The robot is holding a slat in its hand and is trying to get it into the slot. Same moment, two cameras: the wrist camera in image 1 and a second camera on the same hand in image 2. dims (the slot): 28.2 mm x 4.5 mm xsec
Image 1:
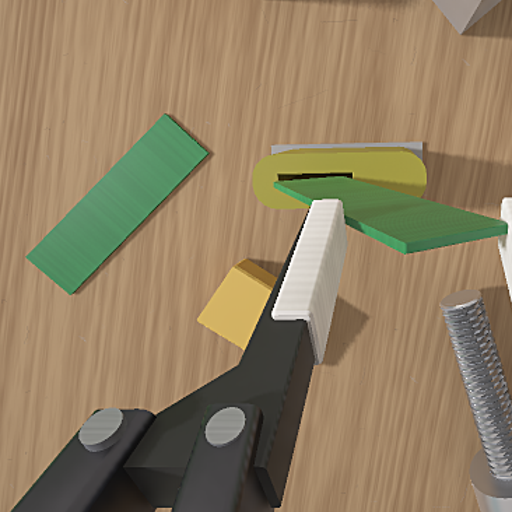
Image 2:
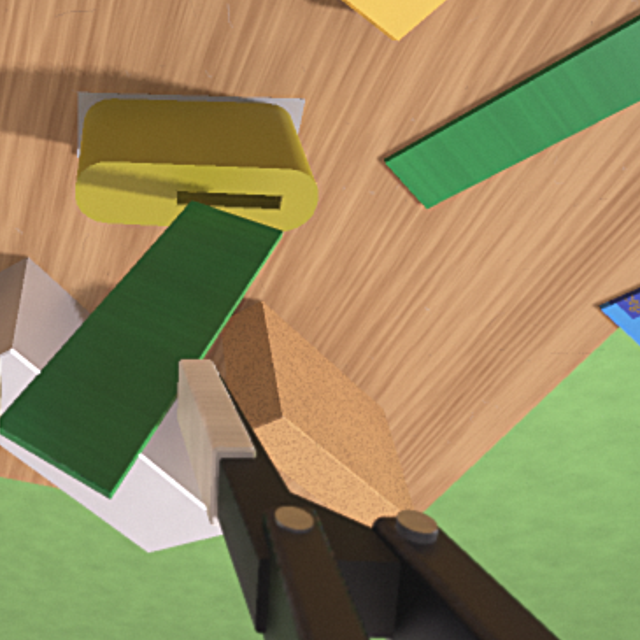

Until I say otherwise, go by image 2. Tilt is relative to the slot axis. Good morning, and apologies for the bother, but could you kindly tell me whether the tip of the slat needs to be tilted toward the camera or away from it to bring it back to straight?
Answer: Toward
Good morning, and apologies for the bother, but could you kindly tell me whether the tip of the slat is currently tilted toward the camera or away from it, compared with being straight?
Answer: Away
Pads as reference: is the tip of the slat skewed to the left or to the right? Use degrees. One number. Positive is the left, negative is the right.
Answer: -33
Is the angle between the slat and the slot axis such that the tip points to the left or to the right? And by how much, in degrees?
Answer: 26° right
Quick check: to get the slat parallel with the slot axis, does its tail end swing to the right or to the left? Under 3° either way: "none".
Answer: right
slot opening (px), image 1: (315, 179)
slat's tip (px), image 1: (309, 181)
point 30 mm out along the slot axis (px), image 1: (301, 191)
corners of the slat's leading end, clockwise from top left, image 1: (273, 181), (341, 175), (342, 181), (273, 187)
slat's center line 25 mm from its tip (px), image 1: (334, 190)
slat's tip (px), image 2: (235, 217)
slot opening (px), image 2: (228, 200)
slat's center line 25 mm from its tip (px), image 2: (197, 267)
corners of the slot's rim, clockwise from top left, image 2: (177, 191), (281, 196), (278, 209), (176, 204)
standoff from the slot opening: 7.7 mm
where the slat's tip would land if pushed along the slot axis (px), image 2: (232, 201)
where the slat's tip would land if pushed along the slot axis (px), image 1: (312, 178)
